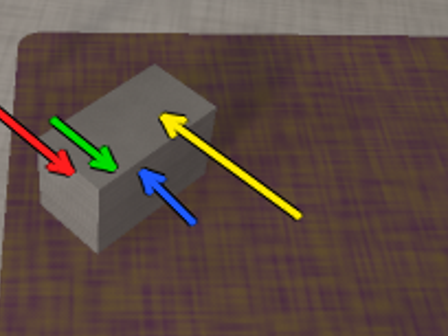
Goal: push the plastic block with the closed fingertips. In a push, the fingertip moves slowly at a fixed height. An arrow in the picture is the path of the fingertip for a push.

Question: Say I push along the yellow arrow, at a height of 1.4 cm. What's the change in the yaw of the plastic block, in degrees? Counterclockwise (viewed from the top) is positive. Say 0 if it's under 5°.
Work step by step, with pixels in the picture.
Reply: The push goes from (298, 215) to (163, 117).
In the picture, it goes mostly left.
The center of mass is at (126, 157). Projected to the push's height, it's at (126, 163).
The push's line passes above the center of mass.
Pushing left, above the center of mass, turns it counterclockwise.
Answer: 35
